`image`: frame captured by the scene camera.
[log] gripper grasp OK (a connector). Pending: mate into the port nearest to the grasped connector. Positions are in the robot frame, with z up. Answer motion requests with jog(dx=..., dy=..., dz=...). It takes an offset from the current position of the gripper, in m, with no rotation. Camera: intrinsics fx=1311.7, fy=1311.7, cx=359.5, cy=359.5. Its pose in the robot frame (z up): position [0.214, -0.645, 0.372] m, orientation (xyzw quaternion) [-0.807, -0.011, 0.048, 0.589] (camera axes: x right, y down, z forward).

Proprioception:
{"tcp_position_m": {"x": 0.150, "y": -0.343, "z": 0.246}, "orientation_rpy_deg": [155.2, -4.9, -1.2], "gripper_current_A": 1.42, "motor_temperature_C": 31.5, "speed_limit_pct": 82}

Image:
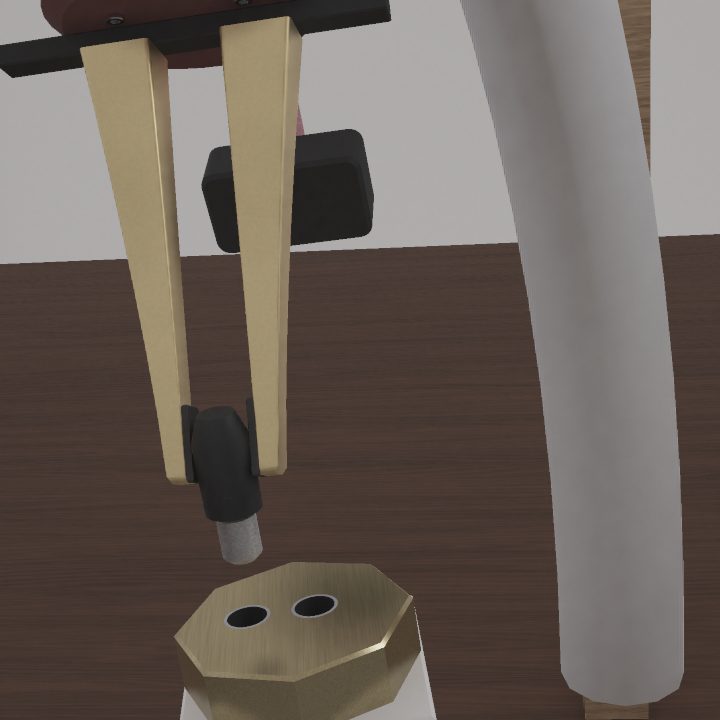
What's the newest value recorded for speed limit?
82%
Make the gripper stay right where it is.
jog(dx=0.000, dy=0.000, dz=0.000)
